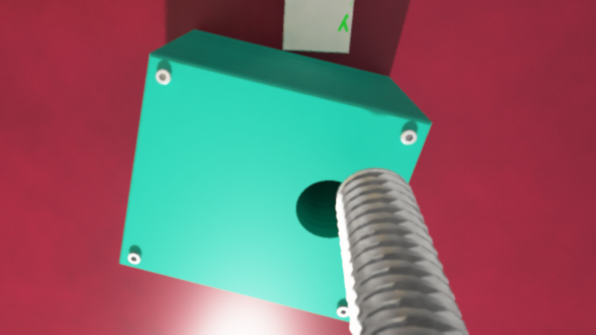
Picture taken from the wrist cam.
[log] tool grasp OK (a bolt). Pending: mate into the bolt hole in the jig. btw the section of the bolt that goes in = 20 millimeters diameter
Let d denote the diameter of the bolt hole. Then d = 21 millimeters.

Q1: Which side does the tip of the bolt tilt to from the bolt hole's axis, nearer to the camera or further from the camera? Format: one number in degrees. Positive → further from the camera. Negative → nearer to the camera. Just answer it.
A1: -6
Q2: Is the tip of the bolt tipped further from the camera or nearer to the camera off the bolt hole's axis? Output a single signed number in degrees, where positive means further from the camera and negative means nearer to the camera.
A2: -6
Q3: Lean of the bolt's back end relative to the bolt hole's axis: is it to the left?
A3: yes
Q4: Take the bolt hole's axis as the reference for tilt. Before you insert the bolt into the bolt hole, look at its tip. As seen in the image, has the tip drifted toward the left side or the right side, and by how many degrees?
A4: The right side, 3 degrees
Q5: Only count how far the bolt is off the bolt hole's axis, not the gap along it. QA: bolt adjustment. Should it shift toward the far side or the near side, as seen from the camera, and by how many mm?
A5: Far side, 11.0 mm
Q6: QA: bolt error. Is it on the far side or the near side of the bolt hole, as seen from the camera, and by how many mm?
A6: Near side, 11.0 mm
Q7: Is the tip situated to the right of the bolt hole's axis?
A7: yes
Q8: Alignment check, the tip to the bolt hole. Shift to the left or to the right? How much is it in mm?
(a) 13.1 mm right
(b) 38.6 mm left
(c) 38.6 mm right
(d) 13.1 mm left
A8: d
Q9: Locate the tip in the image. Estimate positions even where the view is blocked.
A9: (373, 196)
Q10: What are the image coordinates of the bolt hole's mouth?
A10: (329, 209)
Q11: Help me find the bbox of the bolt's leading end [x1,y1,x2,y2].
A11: [338, 168, 408, 223]
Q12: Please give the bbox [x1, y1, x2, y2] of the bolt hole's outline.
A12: [295, 180, 363, 238]
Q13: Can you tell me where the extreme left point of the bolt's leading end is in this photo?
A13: (339, 201)
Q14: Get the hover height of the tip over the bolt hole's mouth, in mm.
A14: 13.7 mm
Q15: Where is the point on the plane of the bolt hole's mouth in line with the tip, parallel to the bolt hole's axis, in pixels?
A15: (364, 170)
